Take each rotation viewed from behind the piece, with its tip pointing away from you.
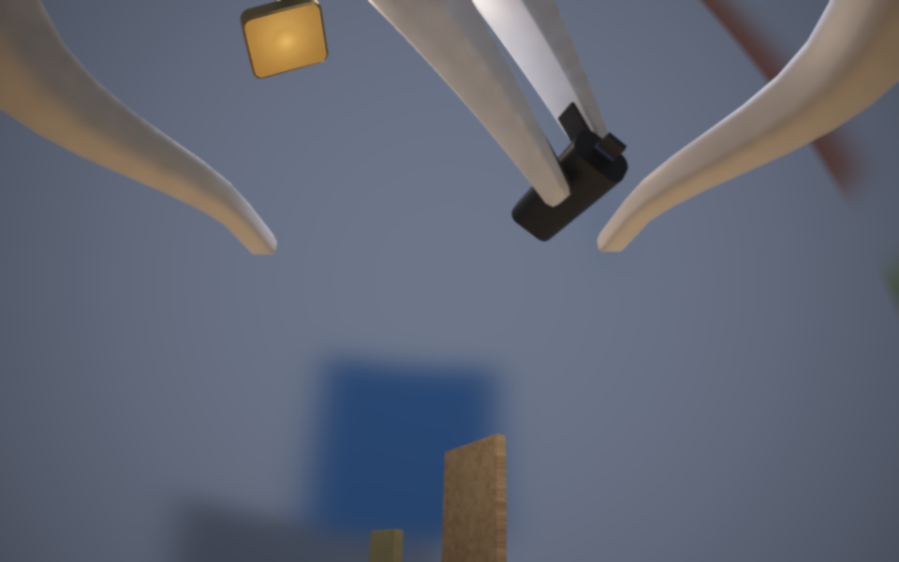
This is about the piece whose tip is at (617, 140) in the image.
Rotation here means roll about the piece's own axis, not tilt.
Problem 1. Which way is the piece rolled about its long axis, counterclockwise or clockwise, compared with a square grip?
clockwise
